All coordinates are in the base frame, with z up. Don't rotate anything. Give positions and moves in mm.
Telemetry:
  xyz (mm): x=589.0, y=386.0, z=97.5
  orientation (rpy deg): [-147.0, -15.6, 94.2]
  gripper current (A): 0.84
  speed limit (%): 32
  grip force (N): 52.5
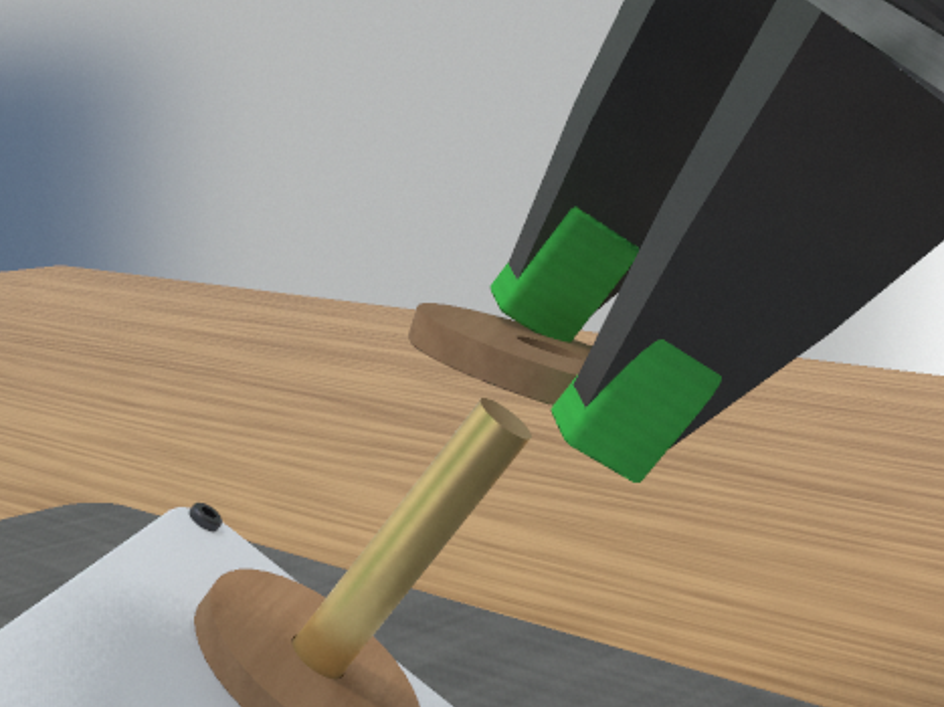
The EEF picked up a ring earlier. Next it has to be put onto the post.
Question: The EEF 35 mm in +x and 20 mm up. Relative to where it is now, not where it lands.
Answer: x=35.0, y=0.0, z=20.0
